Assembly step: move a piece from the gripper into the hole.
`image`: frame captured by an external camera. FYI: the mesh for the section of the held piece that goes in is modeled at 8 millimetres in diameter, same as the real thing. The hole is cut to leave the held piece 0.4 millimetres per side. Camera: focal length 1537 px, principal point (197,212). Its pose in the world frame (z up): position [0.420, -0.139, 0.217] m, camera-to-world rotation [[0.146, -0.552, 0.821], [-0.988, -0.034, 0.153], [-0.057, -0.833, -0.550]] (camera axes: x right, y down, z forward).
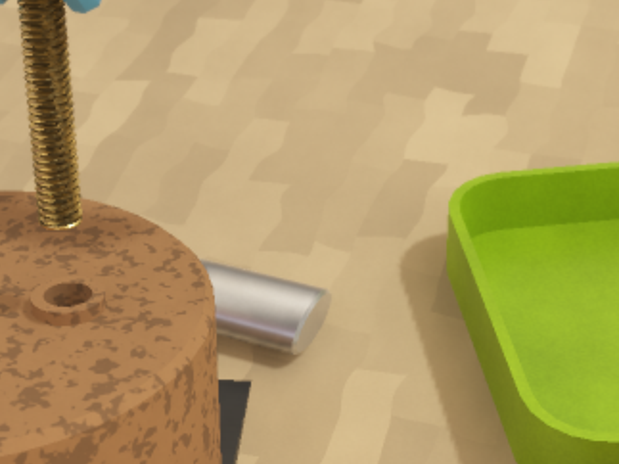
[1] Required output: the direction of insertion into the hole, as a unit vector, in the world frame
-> [-0.12, 0.00, -0.99]

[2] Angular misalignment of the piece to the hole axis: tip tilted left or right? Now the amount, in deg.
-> 0°

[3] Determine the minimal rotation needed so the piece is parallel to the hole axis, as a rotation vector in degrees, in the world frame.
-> [0, 0, 0]

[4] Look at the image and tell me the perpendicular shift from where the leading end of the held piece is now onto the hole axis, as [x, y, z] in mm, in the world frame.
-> [0.1, -0.1, 0.0]

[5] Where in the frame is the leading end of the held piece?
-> (60,221)

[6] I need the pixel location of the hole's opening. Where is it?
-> (67,294)

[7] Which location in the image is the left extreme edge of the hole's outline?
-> (43,296)

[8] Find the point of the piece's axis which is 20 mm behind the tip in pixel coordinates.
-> (51,116)

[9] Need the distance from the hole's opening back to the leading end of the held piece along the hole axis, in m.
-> 0.0148

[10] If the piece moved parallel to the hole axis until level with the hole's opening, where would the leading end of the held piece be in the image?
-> (67,294)

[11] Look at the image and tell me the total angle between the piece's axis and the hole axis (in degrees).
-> 0
